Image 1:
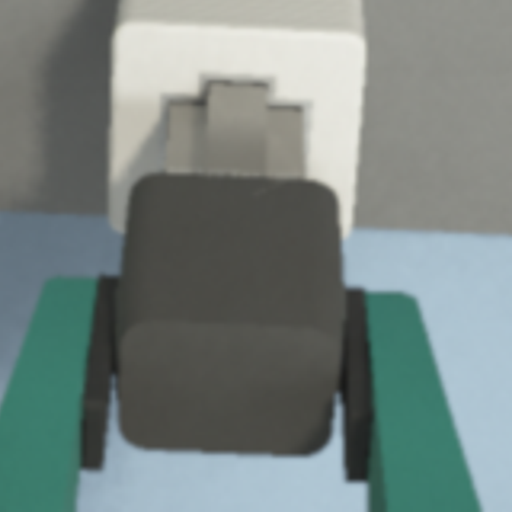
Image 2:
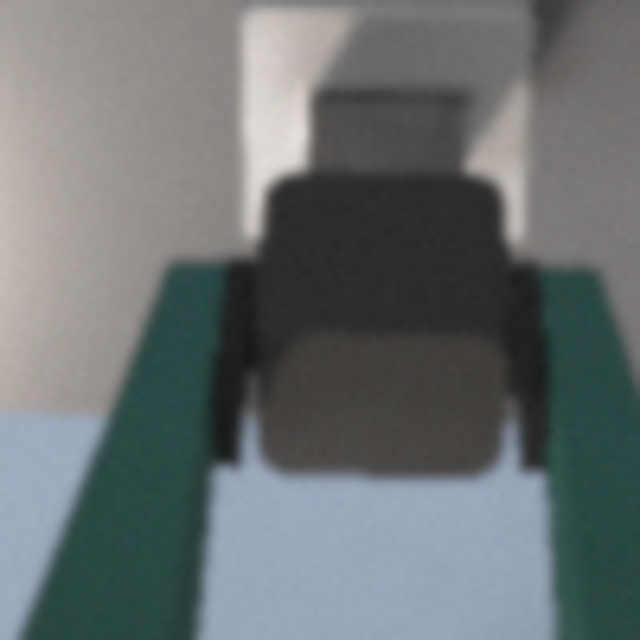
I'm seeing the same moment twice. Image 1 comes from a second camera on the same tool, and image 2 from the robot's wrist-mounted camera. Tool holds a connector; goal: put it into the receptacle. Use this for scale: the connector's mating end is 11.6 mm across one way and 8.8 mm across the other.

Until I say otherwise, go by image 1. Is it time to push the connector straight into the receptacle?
Yes. It's lined up and straight, so guide it straight in.
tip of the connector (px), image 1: (235,138)
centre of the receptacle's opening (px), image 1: (234,137)
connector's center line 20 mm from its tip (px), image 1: (231,273)
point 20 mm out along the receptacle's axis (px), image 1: (230,272)
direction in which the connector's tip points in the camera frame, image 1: [0.00, -0.35, 0.94]
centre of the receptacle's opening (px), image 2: (386,133)
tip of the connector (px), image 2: (385,134)
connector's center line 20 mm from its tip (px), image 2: (383,282)
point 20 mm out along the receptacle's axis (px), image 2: (384,280)
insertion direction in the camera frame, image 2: [0.01, -0.45, 0.89]
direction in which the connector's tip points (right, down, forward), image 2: [0.01, -0.45, 0.89]
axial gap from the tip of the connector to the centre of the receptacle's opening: 0.2 mm
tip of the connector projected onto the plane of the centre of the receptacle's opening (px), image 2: (385,133)
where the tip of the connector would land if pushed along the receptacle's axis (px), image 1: (235,137)
